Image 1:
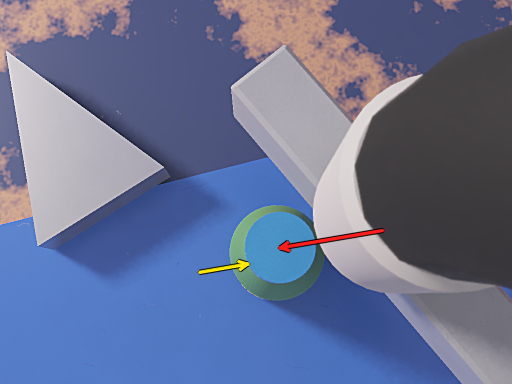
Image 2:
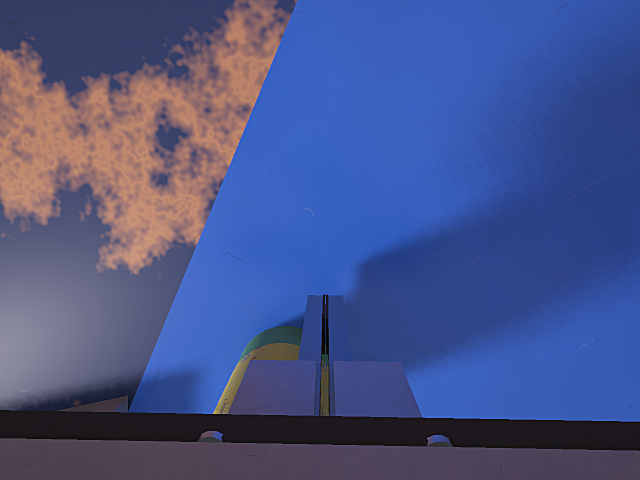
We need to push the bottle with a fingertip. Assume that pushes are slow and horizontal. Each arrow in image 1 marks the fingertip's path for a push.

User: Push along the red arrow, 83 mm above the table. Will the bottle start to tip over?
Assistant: Yes.
